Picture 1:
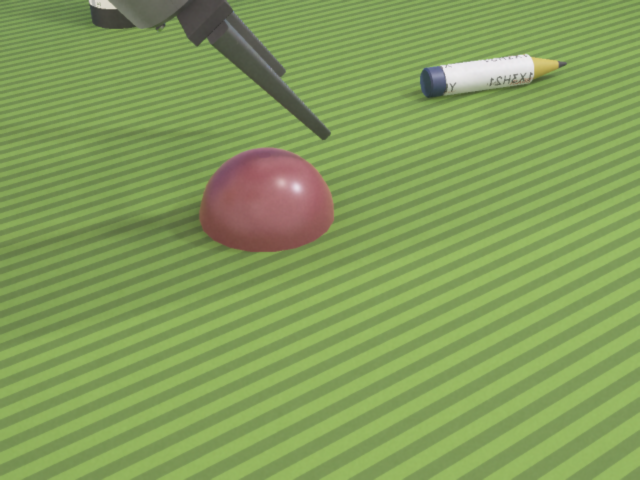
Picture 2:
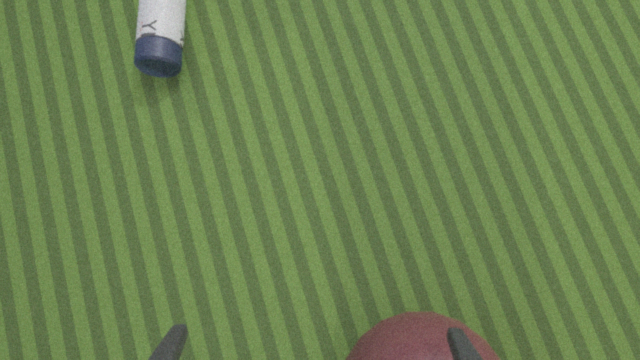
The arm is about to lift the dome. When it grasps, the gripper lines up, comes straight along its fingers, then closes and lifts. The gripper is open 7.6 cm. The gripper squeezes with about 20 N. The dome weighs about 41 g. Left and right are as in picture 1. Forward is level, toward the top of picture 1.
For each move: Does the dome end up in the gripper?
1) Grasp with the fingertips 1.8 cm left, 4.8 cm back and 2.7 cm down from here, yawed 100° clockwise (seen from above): Yes
